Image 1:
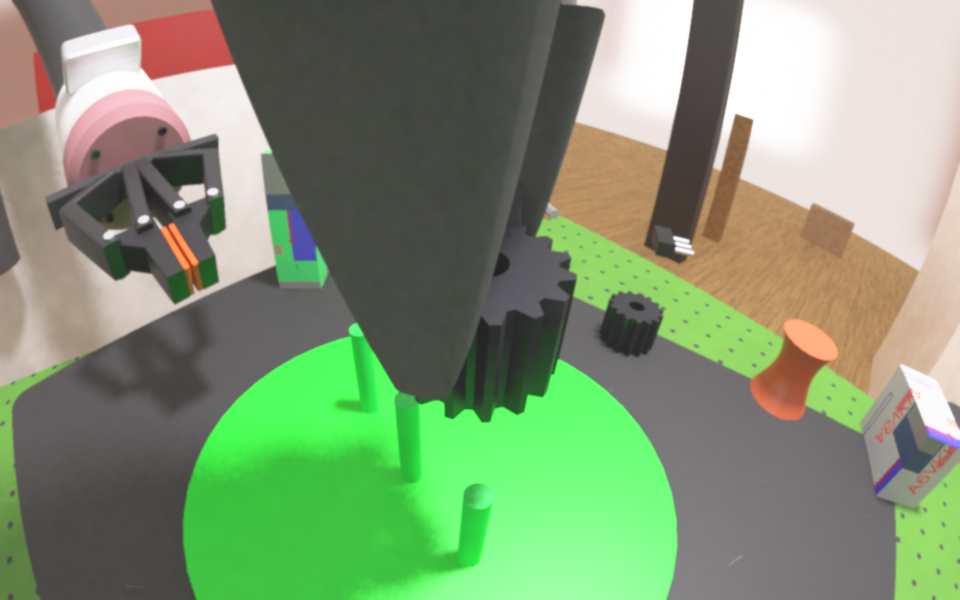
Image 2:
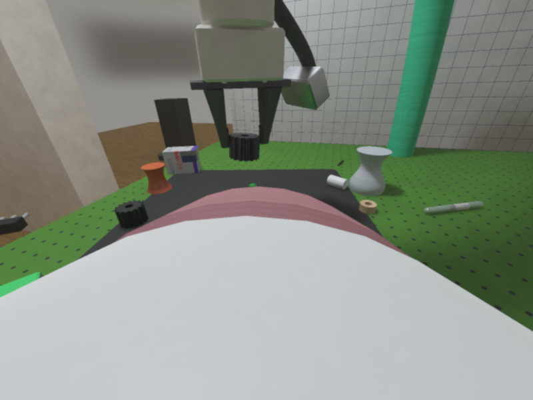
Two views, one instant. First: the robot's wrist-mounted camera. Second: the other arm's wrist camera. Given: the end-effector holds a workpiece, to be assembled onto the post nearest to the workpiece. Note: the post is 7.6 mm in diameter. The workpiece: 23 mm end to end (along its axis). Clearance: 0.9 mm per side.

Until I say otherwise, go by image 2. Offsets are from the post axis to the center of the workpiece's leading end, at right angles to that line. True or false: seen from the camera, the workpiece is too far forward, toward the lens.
True
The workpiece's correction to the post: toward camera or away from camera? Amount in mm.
Away from camera, 7.7 mm.
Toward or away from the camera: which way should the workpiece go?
Away from the camera
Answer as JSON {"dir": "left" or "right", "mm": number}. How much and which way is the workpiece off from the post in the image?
{"dir": "left", "mm": 7.1}
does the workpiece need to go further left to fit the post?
no
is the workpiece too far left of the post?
yes
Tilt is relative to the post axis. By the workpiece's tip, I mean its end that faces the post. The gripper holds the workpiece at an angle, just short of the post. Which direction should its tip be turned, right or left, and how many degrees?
Right, 5 degrees
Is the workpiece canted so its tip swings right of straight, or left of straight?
Left
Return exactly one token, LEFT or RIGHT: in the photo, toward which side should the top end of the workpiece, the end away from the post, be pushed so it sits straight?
LEFT
